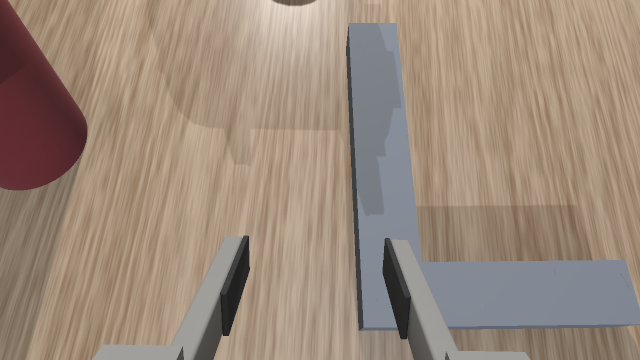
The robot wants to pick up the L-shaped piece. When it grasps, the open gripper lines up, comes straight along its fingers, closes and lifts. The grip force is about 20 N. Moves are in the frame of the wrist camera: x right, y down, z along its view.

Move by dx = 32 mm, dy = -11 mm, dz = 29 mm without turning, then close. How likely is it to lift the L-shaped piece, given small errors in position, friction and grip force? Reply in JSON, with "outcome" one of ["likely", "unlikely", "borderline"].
{"outcome": "likely"}

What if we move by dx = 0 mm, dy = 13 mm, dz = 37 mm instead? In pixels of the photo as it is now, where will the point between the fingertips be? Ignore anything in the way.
(317, 267)

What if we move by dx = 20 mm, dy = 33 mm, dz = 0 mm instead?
(369, 343)

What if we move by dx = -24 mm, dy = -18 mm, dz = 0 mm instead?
(253, 207)
